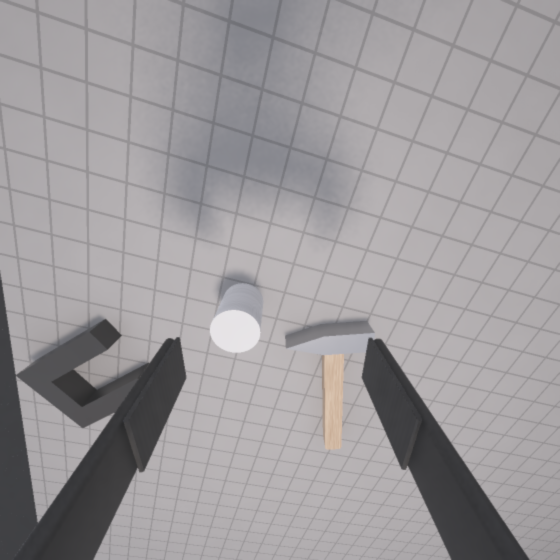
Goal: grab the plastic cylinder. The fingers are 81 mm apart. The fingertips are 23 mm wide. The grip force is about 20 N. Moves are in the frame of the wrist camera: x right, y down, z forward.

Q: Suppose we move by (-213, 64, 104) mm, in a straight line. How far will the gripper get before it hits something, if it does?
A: All the way

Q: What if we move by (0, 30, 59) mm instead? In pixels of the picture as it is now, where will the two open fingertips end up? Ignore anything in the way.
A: (217, 373) and (335, 373)

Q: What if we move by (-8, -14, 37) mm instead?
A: (194, 315) and (329, 315)

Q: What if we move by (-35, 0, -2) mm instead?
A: (103, 359) and (287, 359)

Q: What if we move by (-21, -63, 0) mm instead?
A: (136, 217) and (317, 219)
